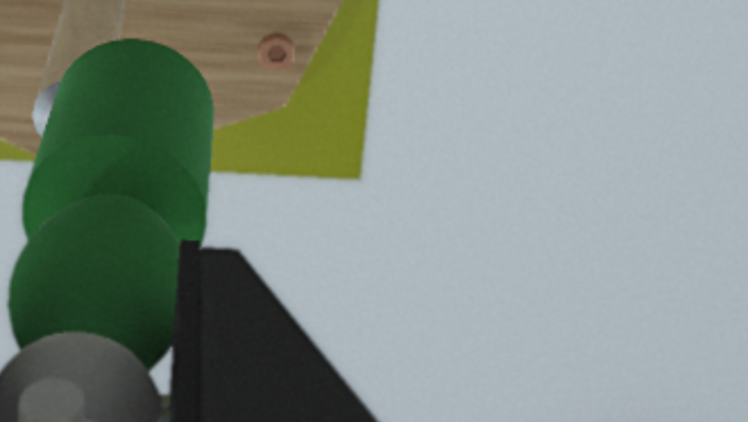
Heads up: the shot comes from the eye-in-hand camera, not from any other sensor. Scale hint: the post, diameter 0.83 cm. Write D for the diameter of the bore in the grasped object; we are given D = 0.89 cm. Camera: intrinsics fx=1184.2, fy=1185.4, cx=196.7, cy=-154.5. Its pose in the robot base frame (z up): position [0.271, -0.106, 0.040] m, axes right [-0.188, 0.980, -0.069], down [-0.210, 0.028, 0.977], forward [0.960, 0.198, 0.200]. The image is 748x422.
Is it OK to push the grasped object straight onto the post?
Not yet. Swing the grasped object's back end 3 degrees to the right and 6 degrees nearer to the camera, pivoting on its leading end. Shift the grasped object 6.5 mm to the left and 2.9 mm further from the camera. Then slide it straight on.

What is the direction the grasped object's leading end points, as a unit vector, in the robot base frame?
[0.97, 0.23, -0.10]

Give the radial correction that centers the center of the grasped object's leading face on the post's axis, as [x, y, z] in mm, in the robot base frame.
[1.2, -6.6, 2.4]

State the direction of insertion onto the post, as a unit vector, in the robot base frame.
[0.99, 0.17, 0.00]

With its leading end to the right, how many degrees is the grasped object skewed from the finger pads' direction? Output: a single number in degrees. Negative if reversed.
2

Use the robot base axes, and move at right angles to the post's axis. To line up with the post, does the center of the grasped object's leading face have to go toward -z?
no
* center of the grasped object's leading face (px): (134, 109)
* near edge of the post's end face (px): (72, 103)
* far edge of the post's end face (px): (67, 142)
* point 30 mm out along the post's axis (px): (37, 282)
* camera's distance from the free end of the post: 13.0 cm
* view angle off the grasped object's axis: 30 degrees
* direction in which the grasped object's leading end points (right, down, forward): [0.05, -0.29, 0.96]
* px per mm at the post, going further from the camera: 8.8
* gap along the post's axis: 1.0 mm
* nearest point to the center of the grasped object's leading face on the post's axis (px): (69, 127)
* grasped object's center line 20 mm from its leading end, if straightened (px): (126, 205)
